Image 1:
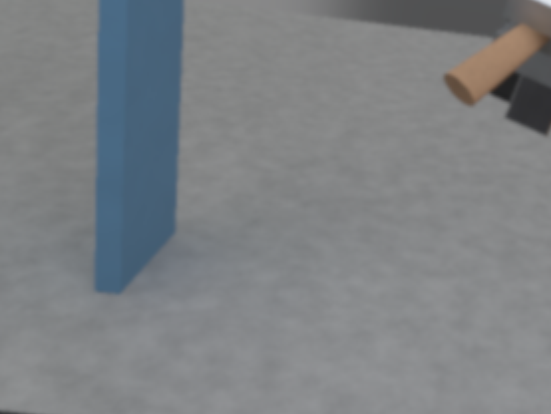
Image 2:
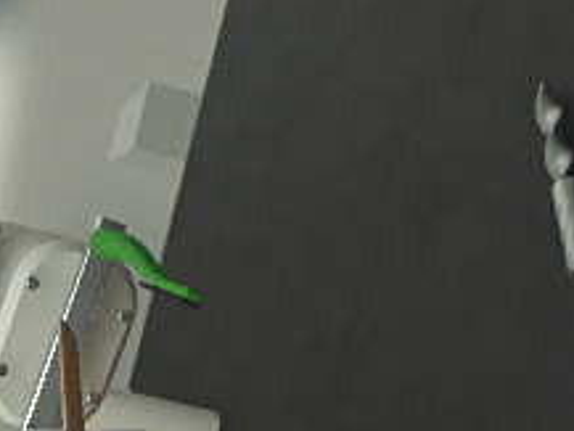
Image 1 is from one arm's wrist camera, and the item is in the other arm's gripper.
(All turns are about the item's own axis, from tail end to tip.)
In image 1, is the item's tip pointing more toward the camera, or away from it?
toward
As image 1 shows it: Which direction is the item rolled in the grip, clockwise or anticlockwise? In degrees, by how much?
24° clockwise
